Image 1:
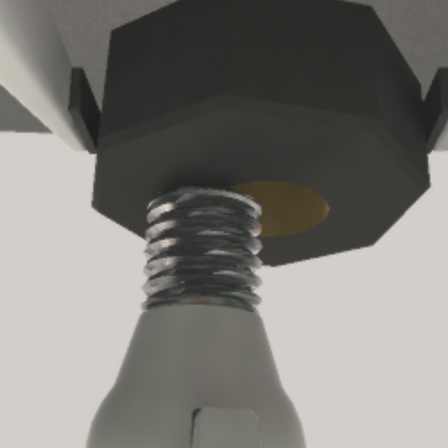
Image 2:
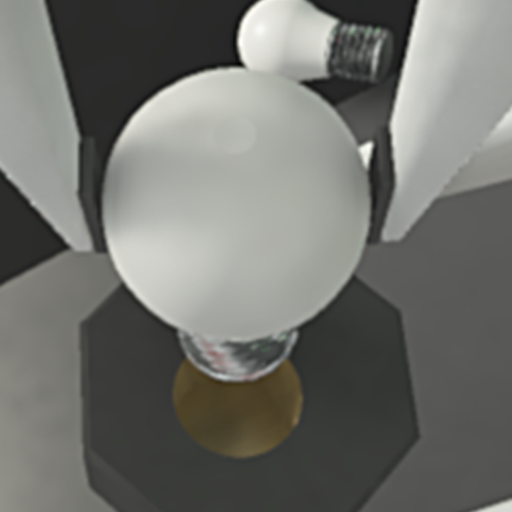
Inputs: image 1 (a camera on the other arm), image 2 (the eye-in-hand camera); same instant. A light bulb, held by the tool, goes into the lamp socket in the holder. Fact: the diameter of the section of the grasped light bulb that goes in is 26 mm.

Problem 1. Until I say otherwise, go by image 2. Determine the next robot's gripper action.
Swing the light bulb's rear end 5° right and 3° away from the camera, pivoting on its leading end. Shift the light bulb 3.5 mm right and 14.6 mm toward the camera. Then slide it straight in.
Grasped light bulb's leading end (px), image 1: [204, 205]
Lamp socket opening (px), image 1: [268, 210]
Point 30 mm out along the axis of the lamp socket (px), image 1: [267, 336]
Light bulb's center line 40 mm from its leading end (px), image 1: [199, 386]
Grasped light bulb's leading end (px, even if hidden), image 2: [236, 327]
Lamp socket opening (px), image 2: [237, 394]
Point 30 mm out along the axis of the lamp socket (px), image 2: [252, 339]
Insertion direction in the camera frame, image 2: [-0.05, 0.36, 0.93]
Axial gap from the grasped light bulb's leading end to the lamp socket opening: 1.3 mm
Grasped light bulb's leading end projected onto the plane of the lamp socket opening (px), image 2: [236, 329]
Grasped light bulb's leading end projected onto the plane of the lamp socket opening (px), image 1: [205, 200]
